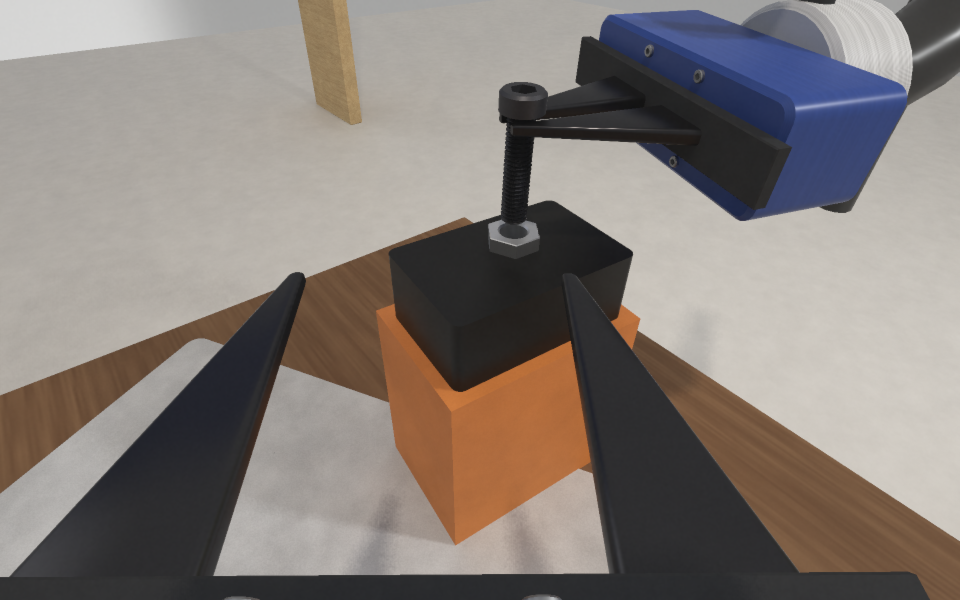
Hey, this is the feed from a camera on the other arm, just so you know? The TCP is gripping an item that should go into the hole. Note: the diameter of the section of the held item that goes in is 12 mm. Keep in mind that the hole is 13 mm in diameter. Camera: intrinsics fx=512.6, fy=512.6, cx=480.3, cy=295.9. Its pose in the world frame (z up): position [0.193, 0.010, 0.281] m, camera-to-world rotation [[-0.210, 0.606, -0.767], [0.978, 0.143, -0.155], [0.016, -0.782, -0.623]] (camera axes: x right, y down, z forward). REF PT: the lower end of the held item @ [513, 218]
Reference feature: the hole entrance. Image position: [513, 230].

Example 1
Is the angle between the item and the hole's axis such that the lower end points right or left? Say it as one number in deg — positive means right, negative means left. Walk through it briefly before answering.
Lower end at [513, 218]
50 mm back along its center line: [522, 107]
If it were straight, that would be at [520, 105]
The difference has a component of 1.8 px right
At about 2.58 px/mm, that's 1.8 / 2.58 = 0.7 mm
Its upper end leans asin(0.7 / 50) = 1° that way, so its lower end points left
Final answer: -1
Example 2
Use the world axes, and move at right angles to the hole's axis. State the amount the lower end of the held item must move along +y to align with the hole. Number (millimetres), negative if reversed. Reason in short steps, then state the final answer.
Move right ≈ 0.4 mm, along [-0.13, 0.99, 0.00]
Move farther from the camera ≈ 0.7 mm, along [-0.99, -0.13, 0.00]
y: 0.4 × 0.99 + 0.7 × -0.13 = 0.3 mm
Final answer: 0.3
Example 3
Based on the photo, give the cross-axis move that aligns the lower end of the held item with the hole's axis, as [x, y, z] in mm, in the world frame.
[-0.8, 0.3, 0.0]
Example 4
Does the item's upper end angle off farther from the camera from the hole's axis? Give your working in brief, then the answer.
If it were straight, the item would be seen about 60° from end-on
It's seen about 58° from end-on
Its upper end leans 60 - 58 = 2° closer to the camera, so its lower end points farther from the camera
Final answer: No
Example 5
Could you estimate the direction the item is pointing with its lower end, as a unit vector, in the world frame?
[-0.04, -0.02, -1.00]
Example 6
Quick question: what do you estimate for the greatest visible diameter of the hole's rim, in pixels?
28 px
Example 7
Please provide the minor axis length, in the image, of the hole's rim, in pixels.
15 px
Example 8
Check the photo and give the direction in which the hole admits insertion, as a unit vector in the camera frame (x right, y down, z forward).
[-0.02, 0.78, 0.62]
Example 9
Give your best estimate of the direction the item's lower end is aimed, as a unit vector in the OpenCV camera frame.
[-0.03, 0.76, 0.65]
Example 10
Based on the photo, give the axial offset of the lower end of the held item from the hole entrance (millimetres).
6.8 mm
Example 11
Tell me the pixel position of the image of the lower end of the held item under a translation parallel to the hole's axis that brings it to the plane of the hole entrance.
[512, 231]
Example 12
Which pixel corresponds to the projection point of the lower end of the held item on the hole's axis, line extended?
[514, 217]
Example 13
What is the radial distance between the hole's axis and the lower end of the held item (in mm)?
0.9 mm
